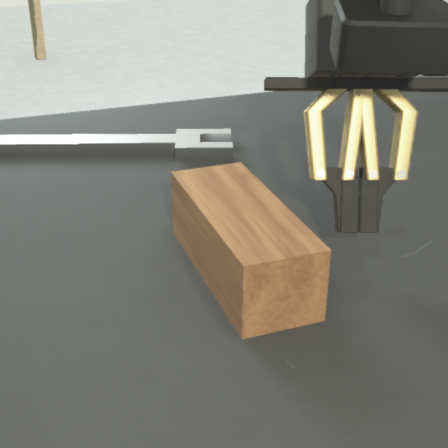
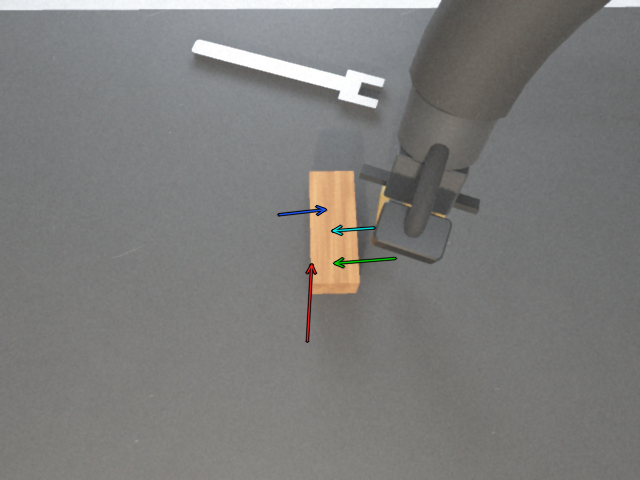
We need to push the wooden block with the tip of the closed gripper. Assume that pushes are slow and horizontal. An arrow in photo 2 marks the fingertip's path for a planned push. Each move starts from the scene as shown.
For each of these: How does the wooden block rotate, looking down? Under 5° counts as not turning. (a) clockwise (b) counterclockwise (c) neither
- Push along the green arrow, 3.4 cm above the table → a
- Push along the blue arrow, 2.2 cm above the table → a
